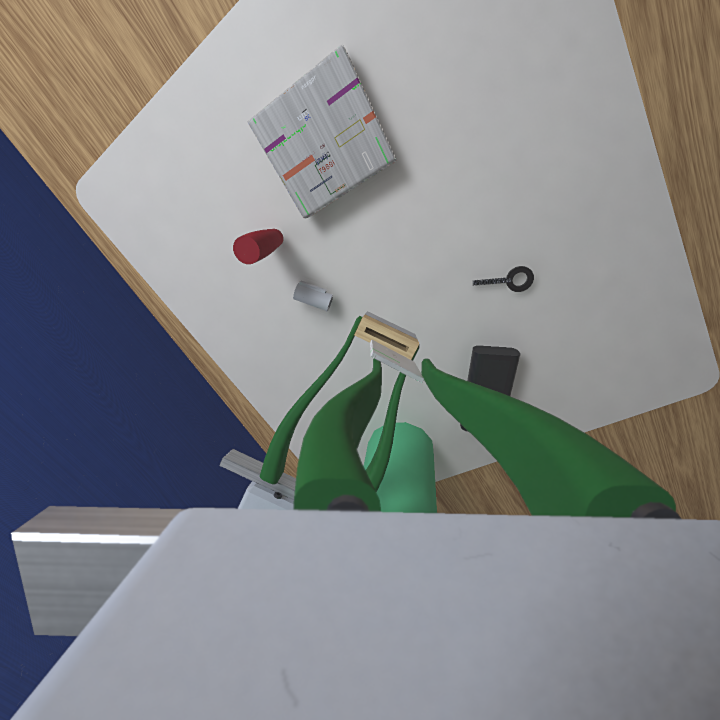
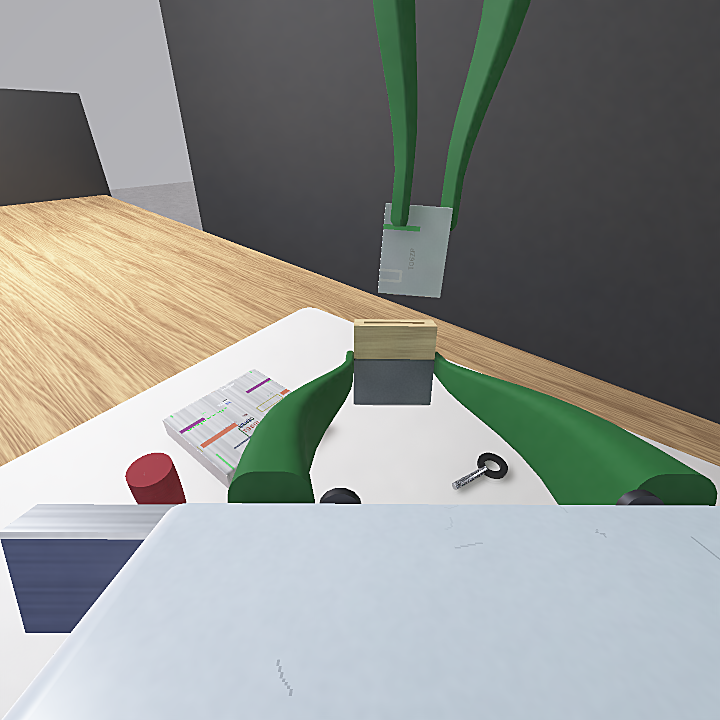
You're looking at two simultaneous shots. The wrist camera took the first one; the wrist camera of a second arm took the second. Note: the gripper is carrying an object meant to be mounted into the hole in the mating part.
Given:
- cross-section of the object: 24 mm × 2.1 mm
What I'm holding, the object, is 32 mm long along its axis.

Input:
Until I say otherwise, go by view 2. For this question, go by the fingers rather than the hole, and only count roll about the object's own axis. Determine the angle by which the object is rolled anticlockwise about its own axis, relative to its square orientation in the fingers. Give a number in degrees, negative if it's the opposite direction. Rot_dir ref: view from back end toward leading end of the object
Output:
-26.9
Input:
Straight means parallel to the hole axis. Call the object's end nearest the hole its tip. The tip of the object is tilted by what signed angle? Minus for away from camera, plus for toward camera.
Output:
+2.2°
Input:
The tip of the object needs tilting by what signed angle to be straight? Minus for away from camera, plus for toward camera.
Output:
-2.2°
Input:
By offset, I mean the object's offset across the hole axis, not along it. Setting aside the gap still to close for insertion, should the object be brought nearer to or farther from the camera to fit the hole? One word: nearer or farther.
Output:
farther
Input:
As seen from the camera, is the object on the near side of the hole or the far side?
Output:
near
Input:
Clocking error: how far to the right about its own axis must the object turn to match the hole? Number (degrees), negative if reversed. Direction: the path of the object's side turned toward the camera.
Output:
+2.8
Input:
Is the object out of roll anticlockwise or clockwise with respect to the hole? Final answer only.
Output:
Clockwise
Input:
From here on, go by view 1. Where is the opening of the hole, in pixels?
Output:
(386, 339)
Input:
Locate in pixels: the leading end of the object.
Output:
(392, 352)
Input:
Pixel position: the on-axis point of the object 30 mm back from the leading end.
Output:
(397, 366)
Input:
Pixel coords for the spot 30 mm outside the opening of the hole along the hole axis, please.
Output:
(385, 350)
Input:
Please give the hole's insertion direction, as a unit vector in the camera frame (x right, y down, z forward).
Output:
[0.09, -0.22, 0.97]
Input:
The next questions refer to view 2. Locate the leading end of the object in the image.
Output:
(408, 295)
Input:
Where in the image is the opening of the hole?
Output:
(394, 322)
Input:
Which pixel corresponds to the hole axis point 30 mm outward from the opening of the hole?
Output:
(398, 245)
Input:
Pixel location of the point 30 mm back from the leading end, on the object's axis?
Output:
(418, 211)
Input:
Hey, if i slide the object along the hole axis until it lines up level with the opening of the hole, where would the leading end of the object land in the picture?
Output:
(406, 324)
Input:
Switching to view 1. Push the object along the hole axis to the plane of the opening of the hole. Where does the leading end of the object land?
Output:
(392, 348)
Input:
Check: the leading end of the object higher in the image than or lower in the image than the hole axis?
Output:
Lower
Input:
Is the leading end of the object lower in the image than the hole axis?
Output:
Yes
